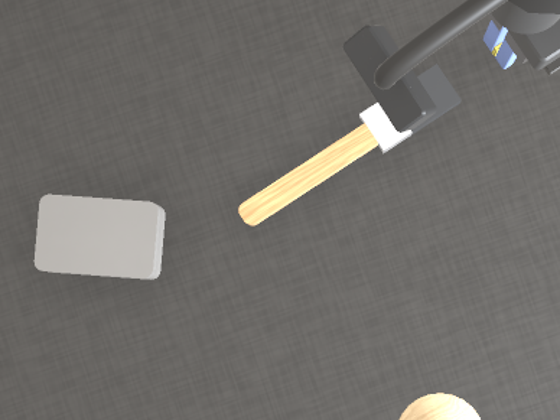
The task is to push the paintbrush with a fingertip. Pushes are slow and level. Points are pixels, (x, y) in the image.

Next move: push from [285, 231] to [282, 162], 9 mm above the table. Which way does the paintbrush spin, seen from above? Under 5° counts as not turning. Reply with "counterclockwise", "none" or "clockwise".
clockwise
